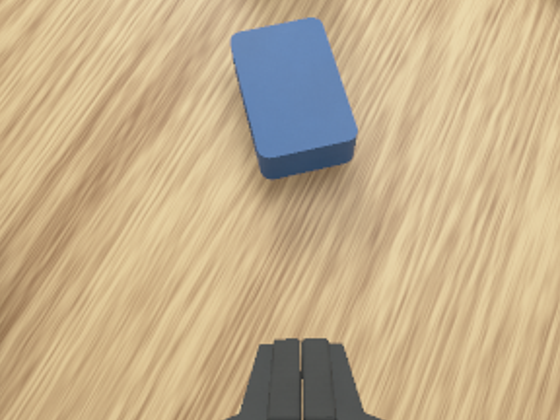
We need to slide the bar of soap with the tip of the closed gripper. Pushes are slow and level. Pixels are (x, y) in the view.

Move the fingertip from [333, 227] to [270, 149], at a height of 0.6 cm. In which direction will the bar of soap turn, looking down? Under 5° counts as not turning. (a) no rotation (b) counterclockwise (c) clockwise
c
